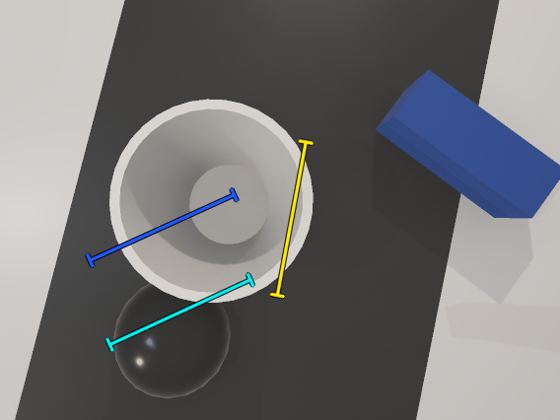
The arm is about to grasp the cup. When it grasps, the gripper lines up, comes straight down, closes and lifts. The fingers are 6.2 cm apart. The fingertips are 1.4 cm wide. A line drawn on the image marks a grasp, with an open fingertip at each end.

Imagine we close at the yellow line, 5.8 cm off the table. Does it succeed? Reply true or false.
false
